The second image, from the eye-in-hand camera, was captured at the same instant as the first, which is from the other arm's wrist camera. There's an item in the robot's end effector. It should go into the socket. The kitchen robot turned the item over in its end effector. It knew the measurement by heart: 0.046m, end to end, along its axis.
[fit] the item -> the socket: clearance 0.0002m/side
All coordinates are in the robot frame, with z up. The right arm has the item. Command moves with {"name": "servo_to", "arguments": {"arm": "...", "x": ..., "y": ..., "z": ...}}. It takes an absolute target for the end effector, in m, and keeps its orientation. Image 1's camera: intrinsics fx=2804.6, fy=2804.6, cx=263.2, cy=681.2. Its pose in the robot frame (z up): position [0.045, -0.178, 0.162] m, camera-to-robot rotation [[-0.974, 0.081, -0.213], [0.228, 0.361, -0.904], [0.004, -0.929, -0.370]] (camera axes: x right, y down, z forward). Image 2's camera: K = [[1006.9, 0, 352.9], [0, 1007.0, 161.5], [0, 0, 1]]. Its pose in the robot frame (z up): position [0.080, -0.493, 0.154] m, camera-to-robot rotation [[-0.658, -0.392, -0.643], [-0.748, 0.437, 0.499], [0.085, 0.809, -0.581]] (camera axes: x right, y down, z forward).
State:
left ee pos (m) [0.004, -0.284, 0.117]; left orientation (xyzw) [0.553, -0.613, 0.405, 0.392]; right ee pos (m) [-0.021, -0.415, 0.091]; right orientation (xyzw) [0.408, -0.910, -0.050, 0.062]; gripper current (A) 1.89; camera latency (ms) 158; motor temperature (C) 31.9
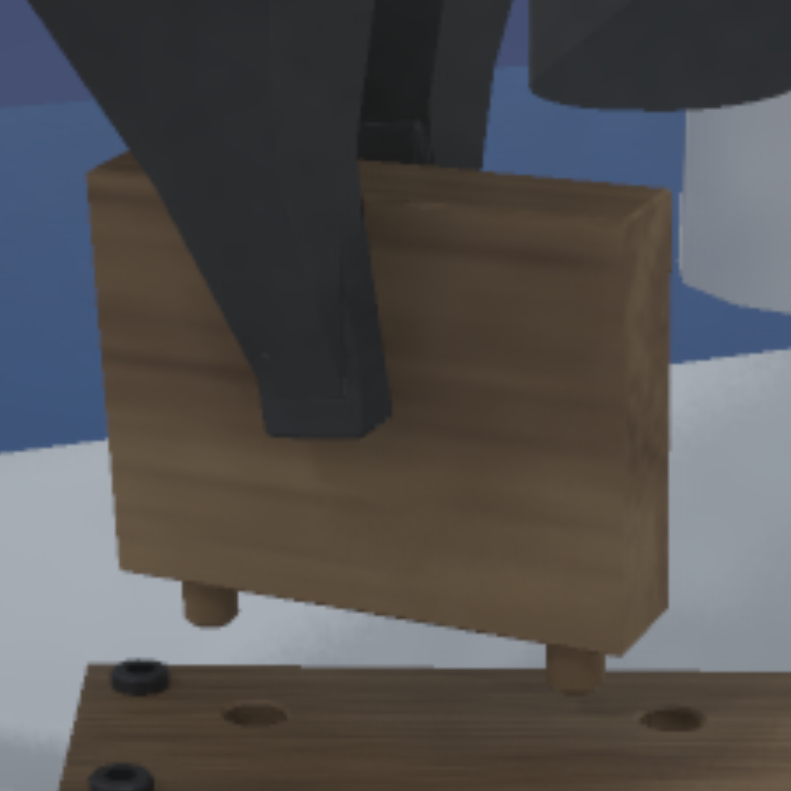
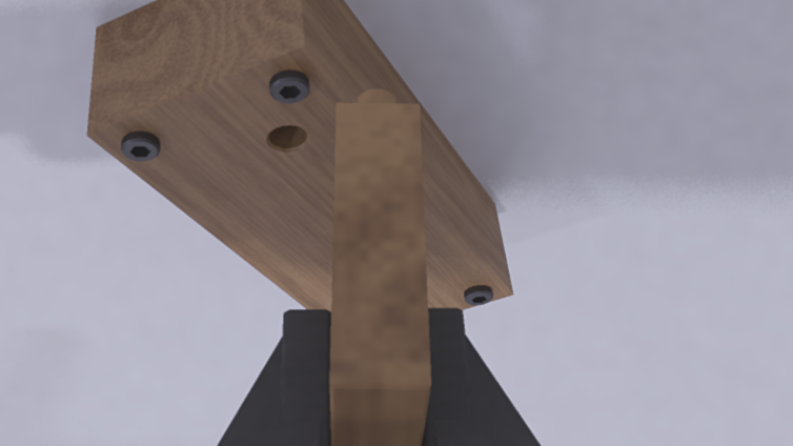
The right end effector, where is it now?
[-0.021, -0.415, 0.091]
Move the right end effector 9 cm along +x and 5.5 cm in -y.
{"name": "servo_to", "arguments": {"arm": "right", "x": 0.069, "y": -0.470, "z": 0.091}}
